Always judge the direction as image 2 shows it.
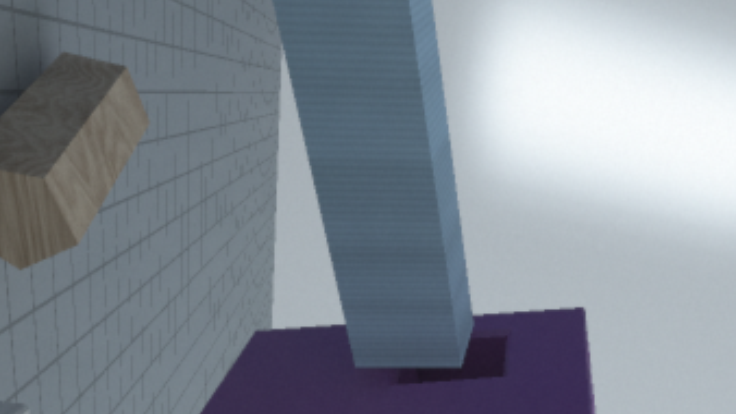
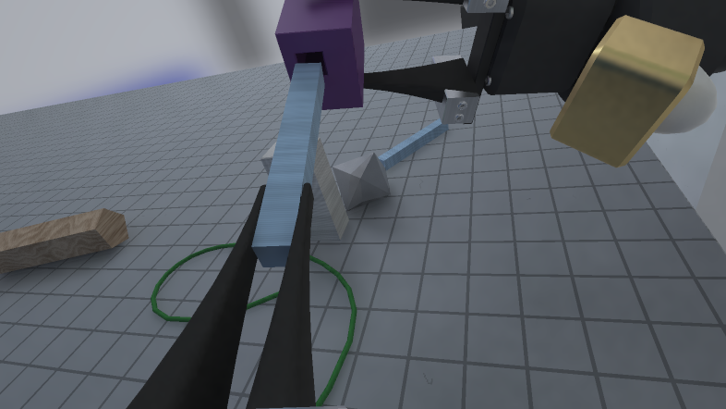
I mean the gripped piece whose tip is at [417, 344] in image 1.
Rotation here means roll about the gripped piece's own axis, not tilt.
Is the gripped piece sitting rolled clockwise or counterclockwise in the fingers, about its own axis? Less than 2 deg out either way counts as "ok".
ok
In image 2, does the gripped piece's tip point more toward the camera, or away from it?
away
